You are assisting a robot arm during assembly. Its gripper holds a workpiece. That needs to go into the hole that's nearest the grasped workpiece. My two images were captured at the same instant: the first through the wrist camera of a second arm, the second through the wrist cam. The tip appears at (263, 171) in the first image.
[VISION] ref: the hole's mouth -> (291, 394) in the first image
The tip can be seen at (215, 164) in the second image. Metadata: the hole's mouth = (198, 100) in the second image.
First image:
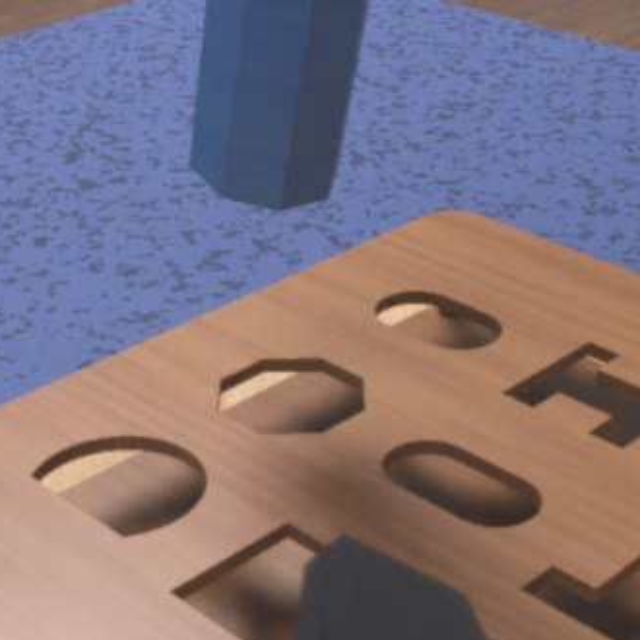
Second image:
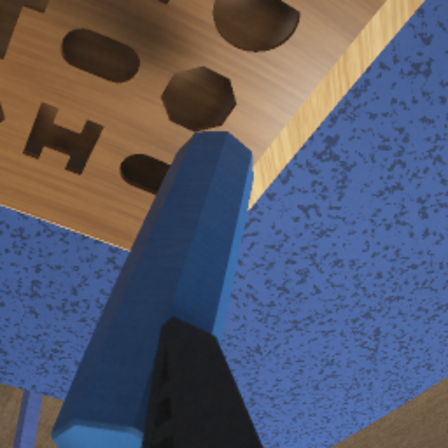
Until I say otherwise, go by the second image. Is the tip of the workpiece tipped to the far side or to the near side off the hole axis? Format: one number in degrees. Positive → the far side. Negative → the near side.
6
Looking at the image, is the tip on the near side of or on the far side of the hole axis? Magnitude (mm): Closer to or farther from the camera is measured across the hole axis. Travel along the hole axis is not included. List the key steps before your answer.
The second image: tip at (215, 164), hole at (198, 100)
The first image: tip at (263, 171), hole at (291, 394)
Let g be the gap along the axis, d the offset away from the second image's camera, and s the offset to the right in the second image
s ≈ 4.3 mm
In the second image it looks 19.6 mm out along the axis: 0.44 g + 0.9 d - 0.02 s = 19.6
In the first image it looks 35.3 mm out along the axis: 0.86 g + 0.5 d + 0.12 s = 35.3
Solving: g = 38.7 mm, d = 2.9 mm
Final answer: 2.9 mm to the far side
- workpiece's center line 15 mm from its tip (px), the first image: (276, 83)
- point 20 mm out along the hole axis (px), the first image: (288, 289)
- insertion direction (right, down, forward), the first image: [0.01, 0.78, 0.62]
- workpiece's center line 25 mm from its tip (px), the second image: (200, 209)
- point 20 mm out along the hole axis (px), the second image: (199, 126)
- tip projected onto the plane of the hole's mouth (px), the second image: (211, 106)
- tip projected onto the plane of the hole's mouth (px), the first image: (271, 384)
